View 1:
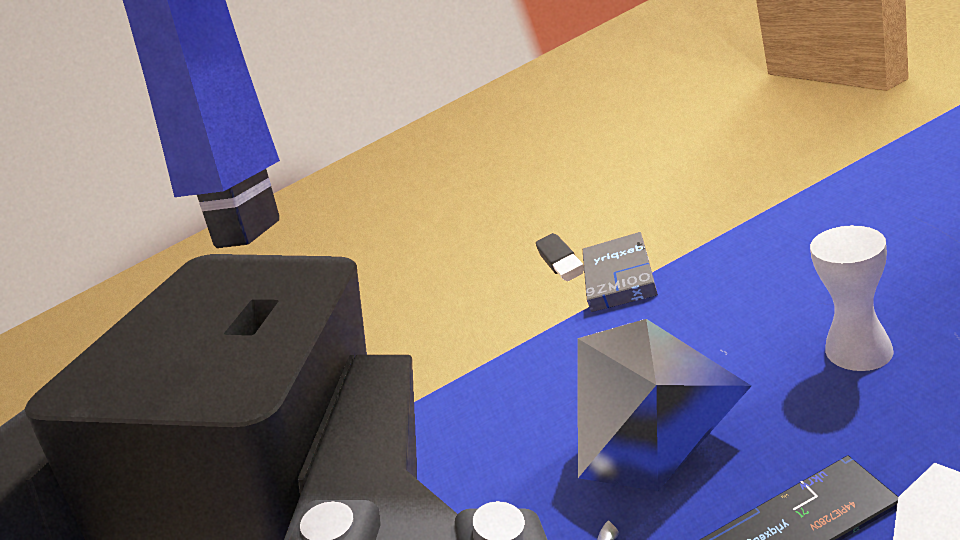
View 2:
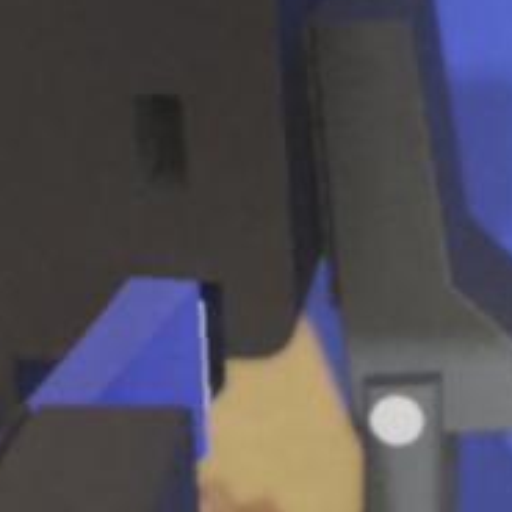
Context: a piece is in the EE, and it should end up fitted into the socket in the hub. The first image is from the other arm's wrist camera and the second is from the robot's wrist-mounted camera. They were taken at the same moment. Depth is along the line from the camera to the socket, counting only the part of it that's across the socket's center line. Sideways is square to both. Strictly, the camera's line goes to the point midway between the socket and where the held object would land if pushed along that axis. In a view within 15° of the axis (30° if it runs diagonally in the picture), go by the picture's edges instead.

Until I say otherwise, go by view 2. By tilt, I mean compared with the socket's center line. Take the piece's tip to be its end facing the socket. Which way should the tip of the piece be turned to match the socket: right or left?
Left
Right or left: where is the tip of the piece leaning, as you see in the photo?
right
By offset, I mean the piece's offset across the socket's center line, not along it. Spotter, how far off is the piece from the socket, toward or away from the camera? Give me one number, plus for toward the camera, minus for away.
-4.1 mm
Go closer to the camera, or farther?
Closer.
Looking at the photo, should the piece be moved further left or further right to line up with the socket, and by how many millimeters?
Further left, 9.5 mm
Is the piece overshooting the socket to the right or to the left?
right
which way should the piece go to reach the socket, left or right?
left
